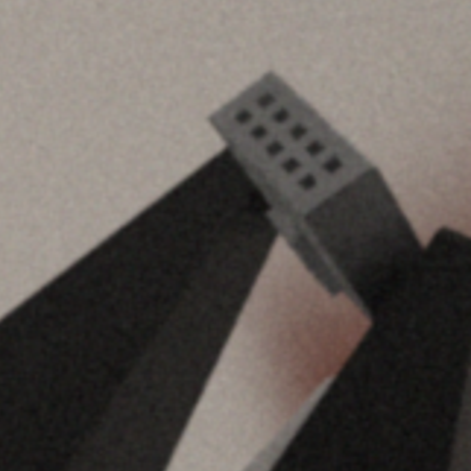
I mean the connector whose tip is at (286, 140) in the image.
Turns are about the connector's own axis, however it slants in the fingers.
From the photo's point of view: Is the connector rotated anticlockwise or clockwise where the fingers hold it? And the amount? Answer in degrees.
clockwise, 21 degrees
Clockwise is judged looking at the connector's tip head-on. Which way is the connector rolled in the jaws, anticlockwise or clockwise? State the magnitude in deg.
clockwise, 21 degrees
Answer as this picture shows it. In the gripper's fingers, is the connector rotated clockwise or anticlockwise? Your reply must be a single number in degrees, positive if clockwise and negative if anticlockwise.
21
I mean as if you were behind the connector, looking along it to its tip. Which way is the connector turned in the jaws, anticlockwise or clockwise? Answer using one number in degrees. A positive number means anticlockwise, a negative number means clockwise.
21
